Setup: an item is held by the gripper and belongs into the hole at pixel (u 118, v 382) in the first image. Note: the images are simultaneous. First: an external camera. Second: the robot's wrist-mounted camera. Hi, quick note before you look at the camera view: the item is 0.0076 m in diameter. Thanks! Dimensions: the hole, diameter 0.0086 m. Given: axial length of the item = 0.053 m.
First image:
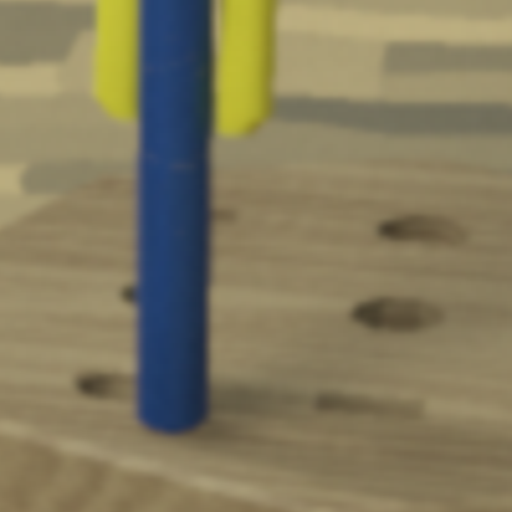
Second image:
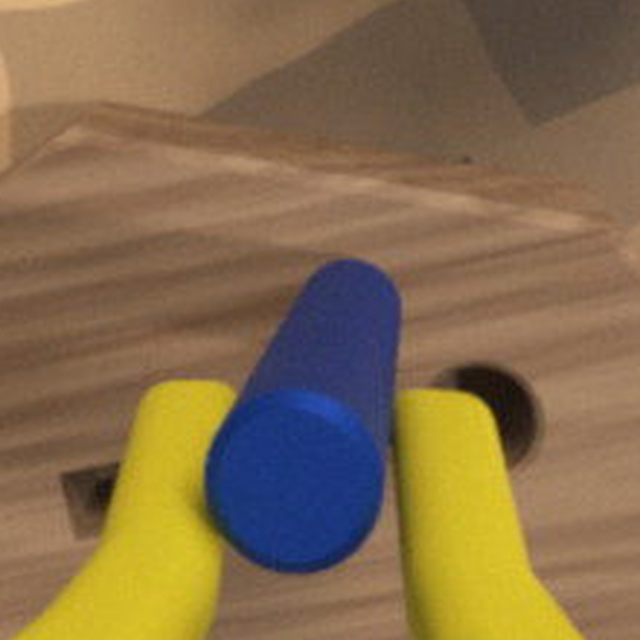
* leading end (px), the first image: (171, 418)
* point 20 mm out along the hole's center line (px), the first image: (122, 205)
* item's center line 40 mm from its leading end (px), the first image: (176, 72)
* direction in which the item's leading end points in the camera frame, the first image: [0.04, 0.90, 0.44]
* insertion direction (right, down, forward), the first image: [0.01, 0.95, 0.32]
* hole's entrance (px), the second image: (478, 424)
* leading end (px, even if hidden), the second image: (350, 309)
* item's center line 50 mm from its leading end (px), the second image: (297, 469)
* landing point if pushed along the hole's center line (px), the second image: (350, 305)
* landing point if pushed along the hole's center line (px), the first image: (171, 427)

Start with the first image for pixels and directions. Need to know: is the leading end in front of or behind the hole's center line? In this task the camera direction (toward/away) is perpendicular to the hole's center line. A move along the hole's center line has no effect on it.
in front

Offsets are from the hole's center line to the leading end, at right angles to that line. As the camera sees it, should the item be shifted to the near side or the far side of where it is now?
the far side

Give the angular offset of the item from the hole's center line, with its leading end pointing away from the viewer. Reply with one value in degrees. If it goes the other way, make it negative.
7.9

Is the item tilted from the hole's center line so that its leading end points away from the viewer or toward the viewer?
away

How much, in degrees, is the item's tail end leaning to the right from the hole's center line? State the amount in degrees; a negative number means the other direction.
-0.8
